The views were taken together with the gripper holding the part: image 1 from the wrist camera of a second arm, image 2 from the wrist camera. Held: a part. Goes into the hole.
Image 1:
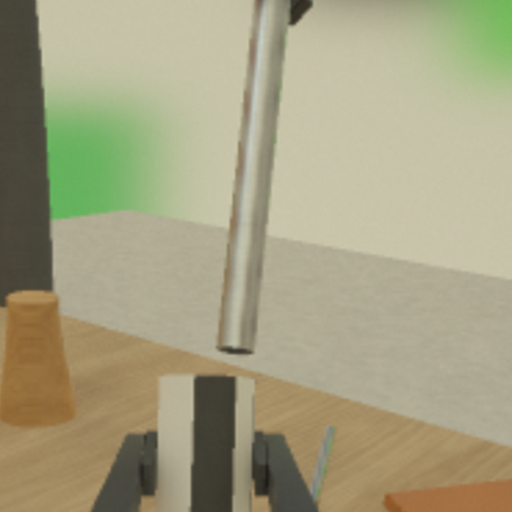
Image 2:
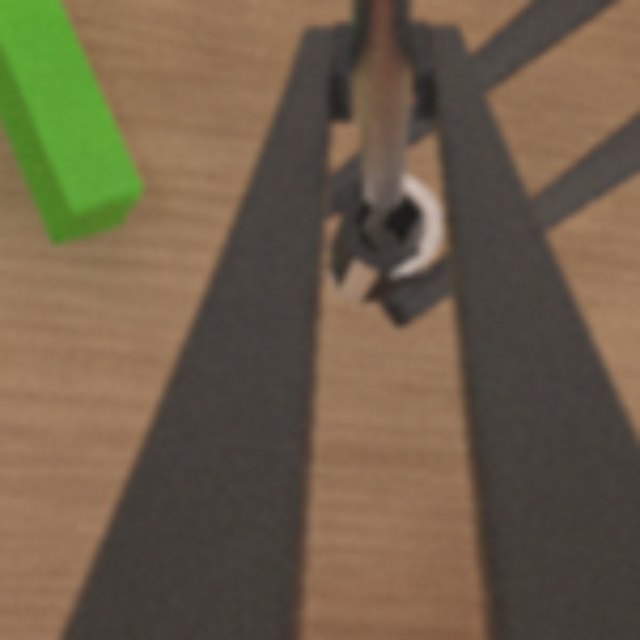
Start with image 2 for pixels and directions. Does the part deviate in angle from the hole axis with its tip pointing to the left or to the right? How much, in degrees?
6.5 degrees right

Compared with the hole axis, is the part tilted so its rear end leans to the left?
yes

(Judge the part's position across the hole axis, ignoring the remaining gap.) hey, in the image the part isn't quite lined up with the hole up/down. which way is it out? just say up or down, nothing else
up

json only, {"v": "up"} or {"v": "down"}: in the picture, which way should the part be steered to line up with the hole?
{"v": "down"}
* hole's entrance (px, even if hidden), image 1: (207, 379)
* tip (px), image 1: (235, 350)
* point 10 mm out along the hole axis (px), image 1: (209, 317)
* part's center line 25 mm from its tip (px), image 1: (251, 201)
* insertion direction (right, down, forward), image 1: [-0.03, 1.00, -0.05]
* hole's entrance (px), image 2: (391, 223)
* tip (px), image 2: (384, 188)
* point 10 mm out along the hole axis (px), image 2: (399, 209)
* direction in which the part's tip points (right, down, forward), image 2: [0.00, 0.36, 0.93]
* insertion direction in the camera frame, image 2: [-0.11, 0.35, 0.93]
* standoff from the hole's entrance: 4.5 mm
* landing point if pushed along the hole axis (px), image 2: (381, 195)
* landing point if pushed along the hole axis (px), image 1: (234, 379)

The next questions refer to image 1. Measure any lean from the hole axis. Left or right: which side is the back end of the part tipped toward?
Right

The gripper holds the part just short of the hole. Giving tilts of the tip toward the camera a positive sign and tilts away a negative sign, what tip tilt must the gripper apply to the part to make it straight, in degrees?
-4.9°

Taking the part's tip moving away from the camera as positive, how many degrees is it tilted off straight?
-4.9°
